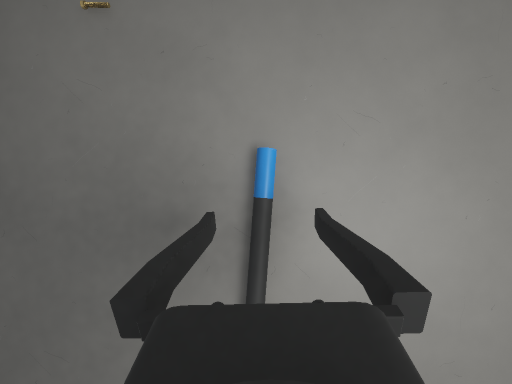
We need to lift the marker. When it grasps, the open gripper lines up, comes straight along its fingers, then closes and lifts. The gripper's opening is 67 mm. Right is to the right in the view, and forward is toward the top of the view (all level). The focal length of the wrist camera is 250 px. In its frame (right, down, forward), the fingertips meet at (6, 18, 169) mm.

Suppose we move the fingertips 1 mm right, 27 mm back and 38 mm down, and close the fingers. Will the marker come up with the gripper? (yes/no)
yes

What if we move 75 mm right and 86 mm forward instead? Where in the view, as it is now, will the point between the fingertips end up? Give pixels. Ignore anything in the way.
(377, 90)
